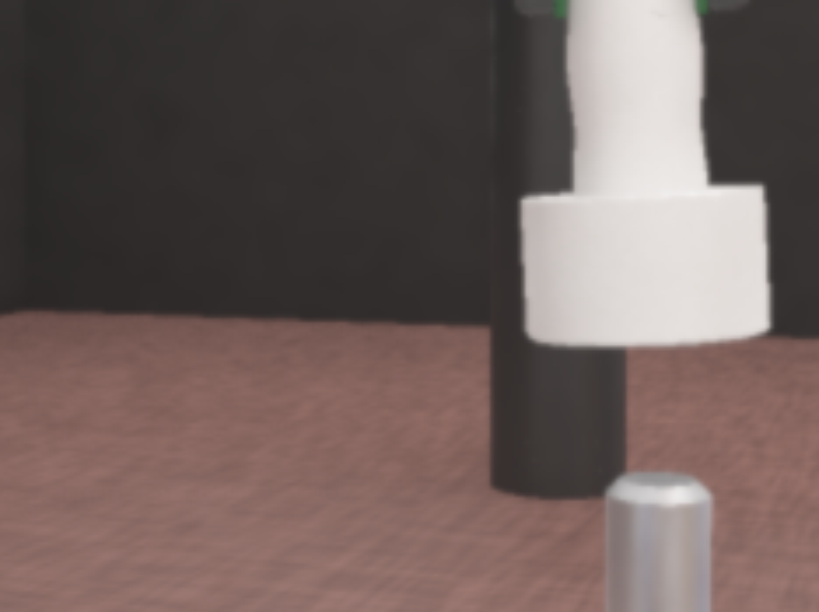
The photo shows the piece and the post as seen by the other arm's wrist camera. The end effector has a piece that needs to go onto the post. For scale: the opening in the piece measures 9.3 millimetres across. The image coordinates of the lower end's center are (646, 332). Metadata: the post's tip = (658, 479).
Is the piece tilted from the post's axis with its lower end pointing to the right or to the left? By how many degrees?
3 degrees right
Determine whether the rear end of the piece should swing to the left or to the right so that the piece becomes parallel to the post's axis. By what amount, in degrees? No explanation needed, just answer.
3 degrees right
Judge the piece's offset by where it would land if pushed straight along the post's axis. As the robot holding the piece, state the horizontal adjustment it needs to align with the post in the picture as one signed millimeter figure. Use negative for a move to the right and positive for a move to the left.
-1.0 mm
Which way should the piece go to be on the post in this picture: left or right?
right
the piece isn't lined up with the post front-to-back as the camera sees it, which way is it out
back, away from the camera
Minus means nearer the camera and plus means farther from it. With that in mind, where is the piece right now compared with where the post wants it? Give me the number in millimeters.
+6.8 mm
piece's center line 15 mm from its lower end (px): (638, 159)
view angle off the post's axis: 79 degrees
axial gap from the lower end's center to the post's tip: 11.5 mm
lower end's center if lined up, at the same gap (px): (658, 341)
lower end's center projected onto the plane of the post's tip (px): (646, 463)
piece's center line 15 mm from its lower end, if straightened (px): (647, 159)
